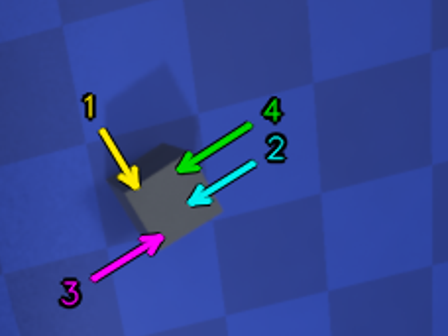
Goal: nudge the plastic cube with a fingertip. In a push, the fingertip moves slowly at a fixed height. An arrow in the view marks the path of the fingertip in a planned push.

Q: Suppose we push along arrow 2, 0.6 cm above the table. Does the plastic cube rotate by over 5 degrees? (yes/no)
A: yes

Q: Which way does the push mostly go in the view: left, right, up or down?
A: left

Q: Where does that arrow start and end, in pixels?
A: From (253, 163) to (191, 202)
